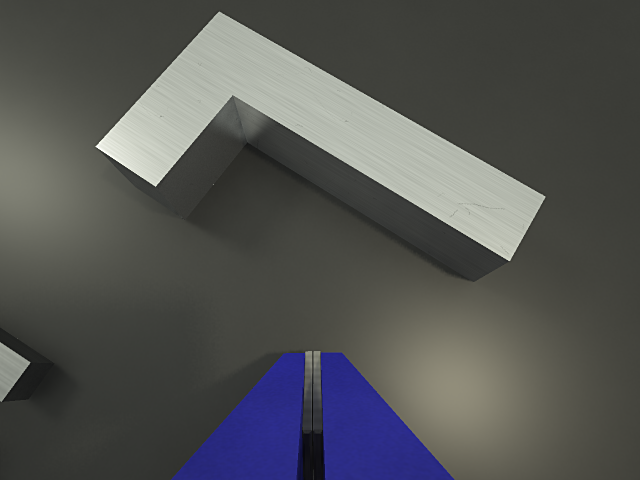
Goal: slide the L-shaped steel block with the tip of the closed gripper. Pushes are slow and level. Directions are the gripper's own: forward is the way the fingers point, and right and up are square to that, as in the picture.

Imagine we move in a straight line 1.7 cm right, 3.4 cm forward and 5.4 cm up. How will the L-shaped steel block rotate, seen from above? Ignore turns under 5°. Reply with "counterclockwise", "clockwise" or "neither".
counterclockwise
